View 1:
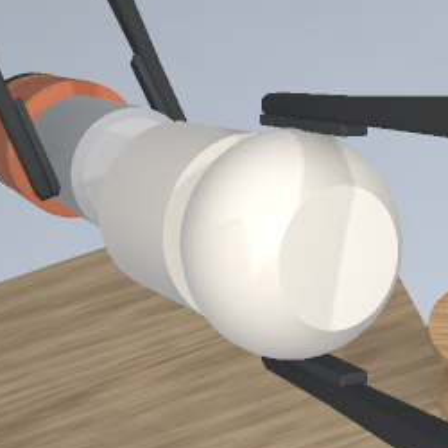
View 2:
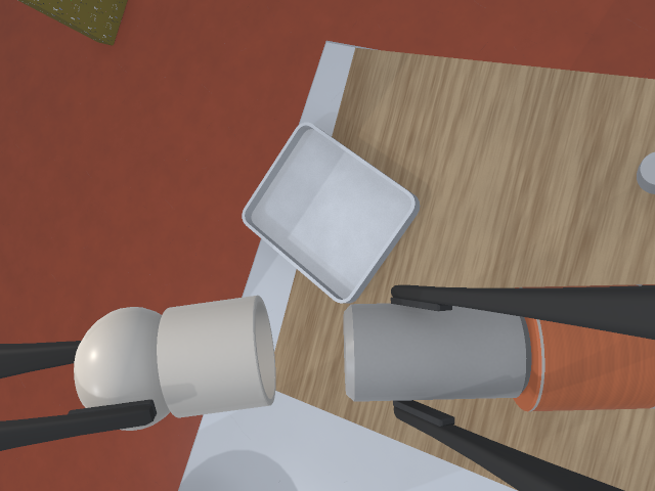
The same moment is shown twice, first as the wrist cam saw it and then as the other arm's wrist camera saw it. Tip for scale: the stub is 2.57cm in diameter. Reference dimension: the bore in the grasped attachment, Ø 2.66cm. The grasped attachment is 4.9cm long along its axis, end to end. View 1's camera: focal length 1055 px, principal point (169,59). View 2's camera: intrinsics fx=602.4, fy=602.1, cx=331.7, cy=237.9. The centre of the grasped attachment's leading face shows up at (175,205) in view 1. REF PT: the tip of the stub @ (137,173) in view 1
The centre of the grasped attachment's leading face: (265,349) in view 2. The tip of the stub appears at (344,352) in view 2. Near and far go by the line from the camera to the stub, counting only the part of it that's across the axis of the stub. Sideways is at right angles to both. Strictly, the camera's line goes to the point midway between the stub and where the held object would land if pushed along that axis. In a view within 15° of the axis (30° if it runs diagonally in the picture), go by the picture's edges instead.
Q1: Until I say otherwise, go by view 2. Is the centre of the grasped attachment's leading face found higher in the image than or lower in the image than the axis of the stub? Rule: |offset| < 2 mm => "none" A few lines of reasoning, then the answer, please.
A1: Leading end at (265,349), stub at (344,352)
Gap along the axis ≈ 21.5 mm
Pushed straight on, it lands at (344,347)
Its miss has a component of 4.8 px up in the image
Scale that way ≈ 3.75 px/mm
Offset = 4.8 / 3.75 = 1.3 mm
Final answer: none
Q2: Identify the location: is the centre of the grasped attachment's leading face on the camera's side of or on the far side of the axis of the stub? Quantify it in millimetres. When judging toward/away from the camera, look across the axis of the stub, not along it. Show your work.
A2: View 2: leading end at (265,349), stub at (344,352)
View 1: leading end at (175,205), stub at (137,173)
Let g be the gap along the axis, d the offset away from view 2's camera, and s the offset downward in view 2
s ≈ -1.3 mm
In view 2 it looks 21.6 mm out along the axis: 1.0 g + 0.02 d = 21.6
In view 1 it looks 8.4 mm out along the axis: 0.33 g + 0.75 d + 0.57 s = 8.4
Solving: g = 21.5 mm, d = 2.7 mm
Final answer: Far side, 2.7 mm
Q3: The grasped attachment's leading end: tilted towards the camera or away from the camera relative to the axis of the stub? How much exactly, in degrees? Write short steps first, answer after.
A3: Leading end at (265,349)
30 mm back along its center line: (158,364)
If it were straight, that would be at (155,351)
The difference has a component of 2.0 px away from the camera
At about 1.03 px/mm, that's 2.0 / 1.03 = 1.9 mm
Its rear end leans asin(1.9 / 30) = 4° that way, so its leading end points towards the camera
Final answer: Towards, 4 degrees
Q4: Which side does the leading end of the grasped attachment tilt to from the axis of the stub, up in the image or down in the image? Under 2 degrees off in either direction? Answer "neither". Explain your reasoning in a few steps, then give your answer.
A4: Leading end at (265,349)
30 mm back along its center line: (158,364)
If it were straight, that would be at (155,351)
The difference has a component of 12.2 px down in the image
At about 3.72 px/mm, that's 12.2 / 3.72 = 3.3 mm
Its rear end leans asin(3.3 / 30) = 6° that way, so its leading end points up in the image
Final answer: Up
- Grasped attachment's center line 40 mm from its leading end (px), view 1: (303,246)
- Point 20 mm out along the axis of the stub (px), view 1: (171,187)
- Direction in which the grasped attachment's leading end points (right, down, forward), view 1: [-0.45, -0.02, 0.89]
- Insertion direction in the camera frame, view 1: [-0.33, -0.02, 0.94]
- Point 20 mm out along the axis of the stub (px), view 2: (270,354)
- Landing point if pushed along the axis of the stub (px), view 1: (138,188)
